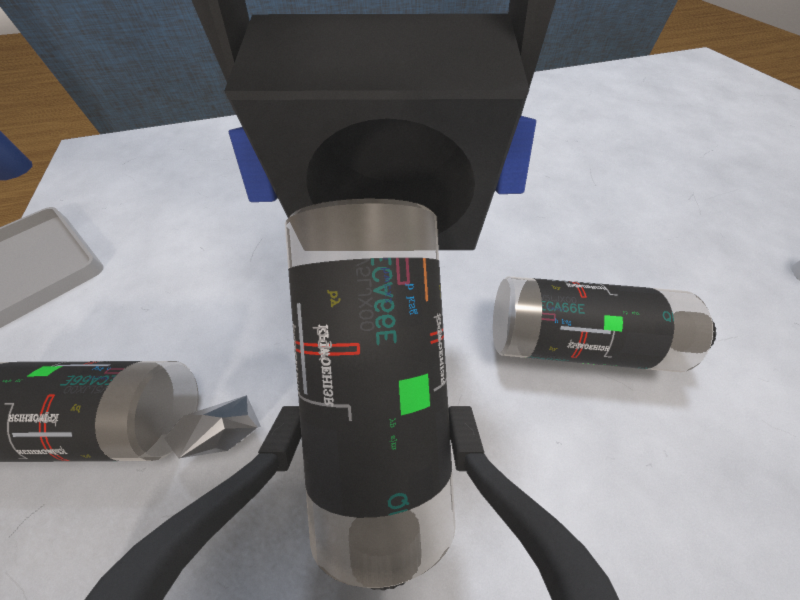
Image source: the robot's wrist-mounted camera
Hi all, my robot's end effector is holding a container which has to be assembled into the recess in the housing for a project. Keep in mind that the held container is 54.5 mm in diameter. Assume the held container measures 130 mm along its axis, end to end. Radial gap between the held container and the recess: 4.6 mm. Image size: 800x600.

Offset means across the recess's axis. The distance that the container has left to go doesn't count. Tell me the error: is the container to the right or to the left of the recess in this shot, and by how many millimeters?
To the left, 11 millimeters

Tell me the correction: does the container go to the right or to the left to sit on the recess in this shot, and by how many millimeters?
To the right, 11 millimeters

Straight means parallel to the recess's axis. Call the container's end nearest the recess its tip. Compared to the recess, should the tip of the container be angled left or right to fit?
Right.

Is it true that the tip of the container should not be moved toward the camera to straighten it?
Yes

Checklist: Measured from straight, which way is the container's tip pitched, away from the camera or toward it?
The tip is pitched 27° toward the camera.
